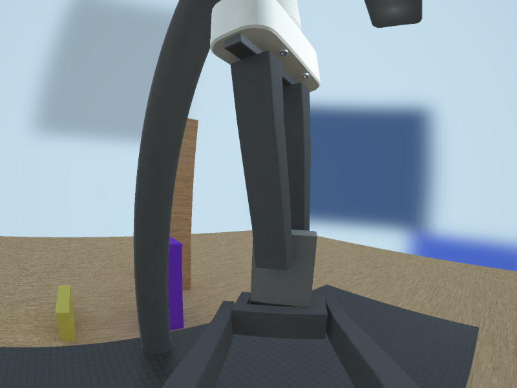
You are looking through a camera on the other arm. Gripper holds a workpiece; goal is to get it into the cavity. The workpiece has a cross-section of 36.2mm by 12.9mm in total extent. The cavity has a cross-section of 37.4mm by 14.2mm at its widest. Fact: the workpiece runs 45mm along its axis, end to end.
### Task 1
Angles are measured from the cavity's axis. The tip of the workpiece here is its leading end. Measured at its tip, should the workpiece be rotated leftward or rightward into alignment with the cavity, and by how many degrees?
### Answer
Rightward, 3.0°

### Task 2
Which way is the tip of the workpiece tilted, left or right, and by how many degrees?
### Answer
Left, 3.0 degrees

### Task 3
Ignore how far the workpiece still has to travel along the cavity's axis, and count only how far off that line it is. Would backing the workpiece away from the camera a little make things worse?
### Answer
No

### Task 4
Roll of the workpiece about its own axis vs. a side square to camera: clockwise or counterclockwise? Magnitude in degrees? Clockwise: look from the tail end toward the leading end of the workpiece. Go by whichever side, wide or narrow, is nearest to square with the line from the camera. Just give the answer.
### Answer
5.3 deg clockwise

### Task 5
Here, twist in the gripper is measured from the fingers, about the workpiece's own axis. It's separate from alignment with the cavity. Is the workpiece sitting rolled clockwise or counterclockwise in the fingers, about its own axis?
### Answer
counterclockwise

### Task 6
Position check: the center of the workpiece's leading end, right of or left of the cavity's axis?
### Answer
right

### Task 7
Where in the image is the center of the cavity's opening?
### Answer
x=277, y=301

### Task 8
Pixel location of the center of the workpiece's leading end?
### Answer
x=280, y=301

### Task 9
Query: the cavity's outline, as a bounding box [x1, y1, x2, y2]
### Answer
[246, 295, 307, 306]

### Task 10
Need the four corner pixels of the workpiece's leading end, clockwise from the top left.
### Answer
x=255, y=294, x=308, y=300, x=308, y=307, x=251, y=301

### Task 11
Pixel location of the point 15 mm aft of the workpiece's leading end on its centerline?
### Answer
x=282, y=279

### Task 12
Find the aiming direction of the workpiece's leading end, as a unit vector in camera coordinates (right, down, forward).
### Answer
[-0.05, 1.00, 0.03]

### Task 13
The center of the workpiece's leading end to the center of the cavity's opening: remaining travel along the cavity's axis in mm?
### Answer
1.4 mm

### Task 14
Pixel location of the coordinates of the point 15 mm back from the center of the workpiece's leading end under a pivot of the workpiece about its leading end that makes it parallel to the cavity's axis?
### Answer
x=281, y=279

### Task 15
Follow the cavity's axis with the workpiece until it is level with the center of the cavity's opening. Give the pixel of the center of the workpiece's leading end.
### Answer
x=280, y=303

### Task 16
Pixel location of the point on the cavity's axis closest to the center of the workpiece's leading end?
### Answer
x=277, y=299
